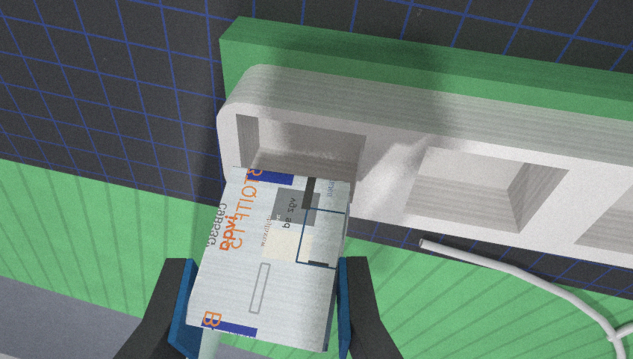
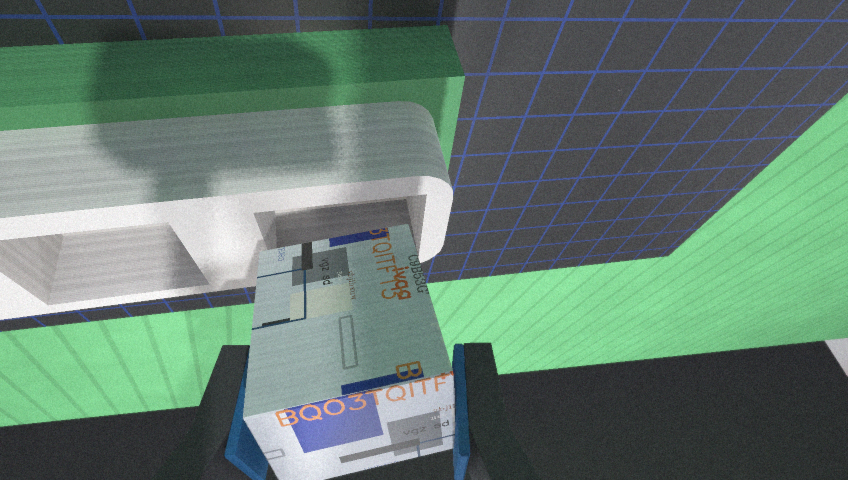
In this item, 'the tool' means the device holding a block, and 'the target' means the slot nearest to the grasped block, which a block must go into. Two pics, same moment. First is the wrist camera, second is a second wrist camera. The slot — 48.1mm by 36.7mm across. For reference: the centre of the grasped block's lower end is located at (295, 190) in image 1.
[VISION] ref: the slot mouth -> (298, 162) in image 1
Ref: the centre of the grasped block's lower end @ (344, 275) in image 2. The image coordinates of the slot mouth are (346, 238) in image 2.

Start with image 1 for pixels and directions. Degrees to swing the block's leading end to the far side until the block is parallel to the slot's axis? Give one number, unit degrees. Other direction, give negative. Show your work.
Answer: If it were straight, the block would be seen about 48° from end-on
It's seen about 69° from end-on
Its rear end leans 69 - 48 = 21° to the far side, so its leading end points to the near side
So: 21
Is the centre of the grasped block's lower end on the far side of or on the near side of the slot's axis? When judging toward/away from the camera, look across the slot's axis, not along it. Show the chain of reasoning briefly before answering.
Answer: Image 1: leading end at (295, 190), slot at (298, 162)
Image 2: leading end at (344, 275), slot at (346, 238)
Let g be the gap along the axis, d the offset away from image 1's camera, and s the offset to the right in image 1
s ≈ 2.2 mm
In image 1 it looks 10.5 mm out along the axis: 0.69 g + 0.72 d - 0.01 s = 10.5
In image 2 it looks 10.9 mm out along the axis: 0.85 g - 0.52 d - 0.1 s = 10.9
Solving: g = 13.9 mm, d = 1.3 mm
So: far side
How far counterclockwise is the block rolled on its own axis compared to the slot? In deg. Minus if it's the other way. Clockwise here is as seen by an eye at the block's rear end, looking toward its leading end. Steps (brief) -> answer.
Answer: Across its leading end, its midline runs from (243, 183) to (349, 198)
Matched to the slot, that would run from (242, 181) to (349, 200)
So it's rolled about 5° counterclockwise
So: 5
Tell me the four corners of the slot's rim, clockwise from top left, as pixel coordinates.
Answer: (235, 113), (366, 135), (351, 203), (242, 183)
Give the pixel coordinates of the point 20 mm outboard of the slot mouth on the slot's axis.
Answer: (286, 199)
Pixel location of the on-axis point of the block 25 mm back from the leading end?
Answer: (280, 257)
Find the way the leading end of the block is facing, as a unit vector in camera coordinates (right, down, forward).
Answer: [0.19, -0.89, 0.41]
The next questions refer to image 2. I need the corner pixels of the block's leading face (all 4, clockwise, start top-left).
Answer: (259, 250), (407, 222), (417, 296), (287, 323)
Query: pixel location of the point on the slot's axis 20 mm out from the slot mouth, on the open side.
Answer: (353, 295)
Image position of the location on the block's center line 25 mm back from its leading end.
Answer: (352, 340)
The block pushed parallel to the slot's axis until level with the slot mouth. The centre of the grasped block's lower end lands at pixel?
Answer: (340, 235)
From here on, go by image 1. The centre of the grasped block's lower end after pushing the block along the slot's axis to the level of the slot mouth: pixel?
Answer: (302, 166)
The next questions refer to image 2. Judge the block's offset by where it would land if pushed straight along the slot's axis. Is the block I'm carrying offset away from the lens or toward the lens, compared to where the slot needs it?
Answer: It's offset toward the lens.
